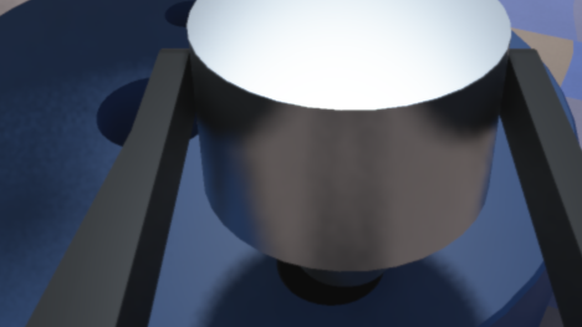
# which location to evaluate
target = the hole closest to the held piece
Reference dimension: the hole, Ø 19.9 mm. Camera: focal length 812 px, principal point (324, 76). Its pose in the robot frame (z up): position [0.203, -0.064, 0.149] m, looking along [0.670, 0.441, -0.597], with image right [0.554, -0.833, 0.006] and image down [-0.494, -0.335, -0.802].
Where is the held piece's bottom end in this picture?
(344, 250)
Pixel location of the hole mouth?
(330, 261)
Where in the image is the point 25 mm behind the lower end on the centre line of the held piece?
(346, 147)
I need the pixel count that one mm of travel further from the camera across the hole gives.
4.1
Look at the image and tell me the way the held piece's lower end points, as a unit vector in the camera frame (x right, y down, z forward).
[0.00, 0.84, 0.55]
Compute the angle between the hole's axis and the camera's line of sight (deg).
41
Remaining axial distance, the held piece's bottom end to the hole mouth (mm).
2.0 mm
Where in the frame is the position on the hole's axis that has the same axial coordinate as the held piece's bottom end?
(330, 254)
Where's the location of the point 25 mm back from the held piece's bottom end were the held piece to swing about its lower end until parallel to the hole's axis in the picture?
(347, 153)
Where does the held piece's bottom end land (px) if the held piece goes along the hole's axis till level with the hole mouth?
(343, 257)
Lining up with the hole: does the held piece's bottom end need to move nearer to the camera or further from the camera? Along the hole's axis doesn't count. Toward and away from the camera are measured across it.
nearer
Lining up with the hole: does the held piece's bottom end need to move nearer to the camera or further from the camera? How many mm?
1.0 mm nearer
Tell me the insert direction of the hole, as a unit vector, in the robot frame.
[0.00, 0.00, -1.00]
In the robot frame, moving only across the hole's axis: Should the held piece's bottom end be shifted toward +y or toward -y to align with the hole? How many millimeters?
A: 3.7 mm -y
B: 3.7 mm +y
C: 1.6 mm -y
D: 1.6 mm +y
D
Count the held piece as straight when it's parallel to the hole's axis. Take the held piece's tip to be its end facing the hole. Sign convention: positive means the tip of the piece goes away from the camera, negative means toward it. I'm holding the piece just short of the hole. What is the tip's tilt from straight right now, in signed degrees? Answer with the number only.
-3
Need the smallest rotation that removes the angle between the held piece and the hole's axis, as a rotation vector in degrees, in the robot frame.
[2, -3, 0]
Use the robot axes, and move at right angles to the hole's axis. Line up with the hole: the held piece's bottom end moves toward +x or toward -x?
-x
